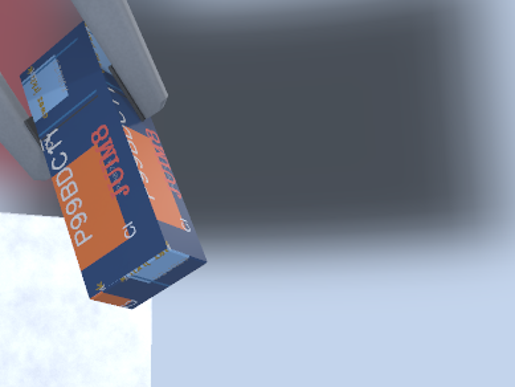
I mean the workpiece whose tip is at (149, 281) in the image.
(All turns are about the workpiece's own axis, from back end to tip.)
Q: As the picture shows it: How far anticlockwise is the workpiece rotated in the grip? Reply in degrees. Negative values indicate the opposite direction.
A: 9
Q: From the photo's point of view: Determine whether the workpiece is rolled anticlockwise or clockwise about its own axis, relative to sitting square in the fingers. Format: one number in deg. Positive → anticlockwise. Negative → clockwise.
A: 9
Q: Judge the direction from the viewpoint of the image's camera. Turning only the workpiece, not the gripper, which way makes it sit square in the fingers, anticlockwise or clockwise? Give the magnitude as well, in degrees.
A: 9° clockwise
